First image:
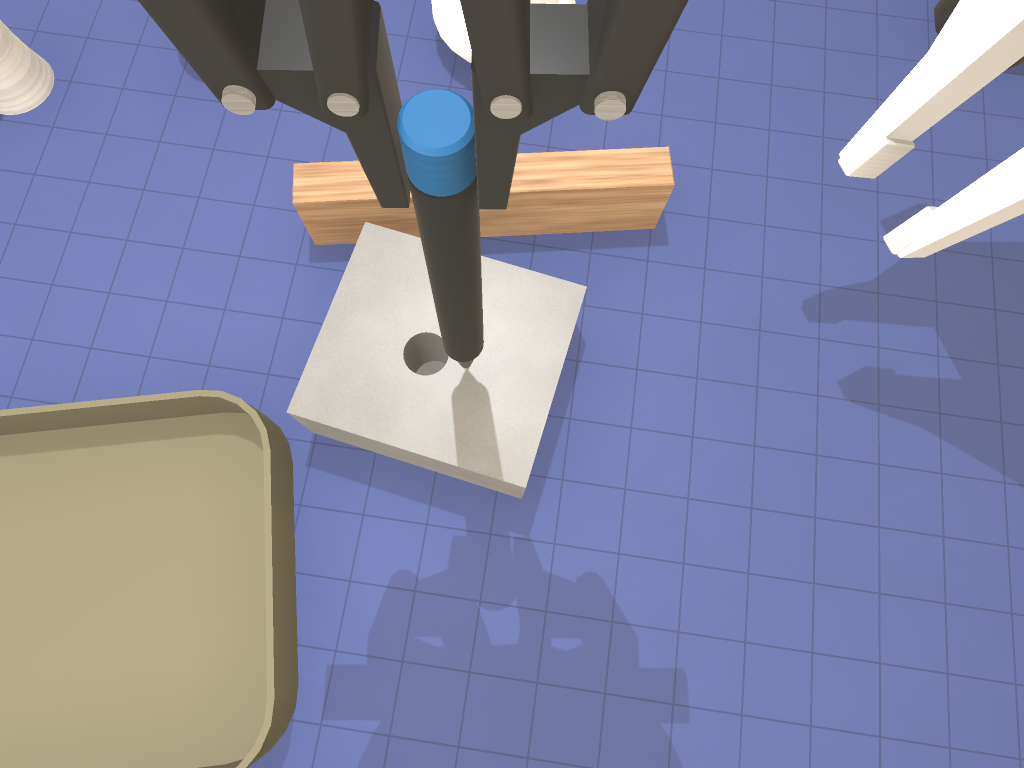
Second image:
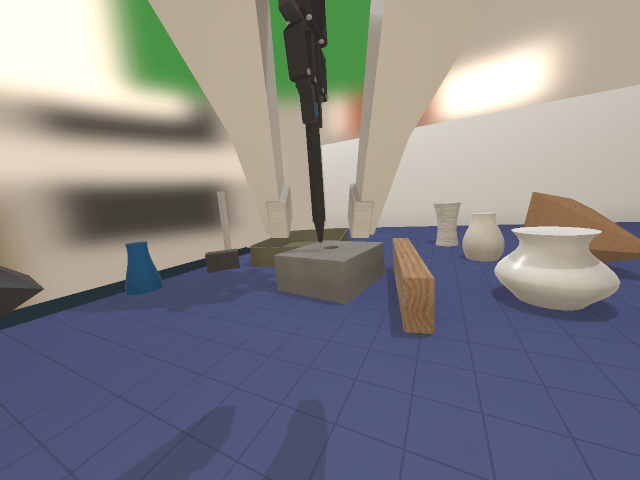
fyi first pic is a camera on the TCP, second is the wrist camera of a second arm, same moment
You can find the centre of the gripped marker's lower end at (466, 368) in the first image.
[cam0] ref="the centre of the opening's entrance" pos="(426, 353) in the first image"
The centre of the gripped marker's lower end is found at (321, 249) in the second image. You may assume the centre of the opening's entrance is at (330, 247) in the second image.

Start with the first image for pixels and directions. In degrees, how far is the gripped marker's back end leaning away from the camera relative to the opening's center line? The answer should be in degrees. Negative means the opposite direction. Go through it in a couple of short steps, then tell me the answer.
If it were straight, the gripped marker would be seen about 17° from end-on
It's seen about 17° from end-on
Its back end leans 17 - 17 = 0°
=> 0
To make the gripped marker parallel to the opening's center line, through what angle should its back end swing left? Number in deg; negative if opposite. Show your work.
Bottom at (466, 368)
50 mm back along its center line: (460, 319)
If it were straight, that would be at (459, 320)
The difference has a component of 1.0 px right
At about 3.33 px/mm, that's 1.0 / 3.33 = 0.3 mm
Its back end leans asin(0.3 / 50) = 0° that way
=> 0
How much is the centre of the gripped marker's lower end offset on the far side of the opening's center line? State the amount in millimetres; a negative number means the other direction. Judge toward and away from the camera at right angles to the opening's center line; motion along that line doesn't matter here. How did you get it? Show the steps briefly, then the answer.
The first image: bottom at (466, 368), opening at (426, 353)
The second image: bottom at (321, 249), opening at (330, 247)
Let g be the gap along the axis, d the offset away from the first image's camera, and s the offset to the right in the first image
s ≈ 13.5 mm
In the first image it looks -9.9 mm out along the axis: 0.33 g + 0.94 d - 0.08 s = -9.9
In the second image it looks -1.1 mm out along the axis: 0.98 g - 0.01 d - 0.18 s = -1.1
Solving: g = 1.3 mm, d = -9.8 mm
=> -9.8
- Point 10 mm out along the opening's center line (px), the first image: (423, 344)
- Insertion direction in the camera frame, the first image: [-0.01, 0.27, 0.96]
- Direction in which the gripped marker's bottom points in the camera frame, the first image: [-0.02, 0.27, 0.96]
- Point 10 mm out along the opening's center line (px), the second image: (330, 238)
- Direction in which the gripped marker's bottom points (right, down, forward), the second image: [0.07, 0.99, 0.16]
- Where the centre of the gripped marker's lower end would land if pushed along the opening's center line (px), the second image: (321, 250)
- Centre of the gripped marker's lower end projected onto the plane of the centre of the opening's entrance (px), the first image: (466, 369)
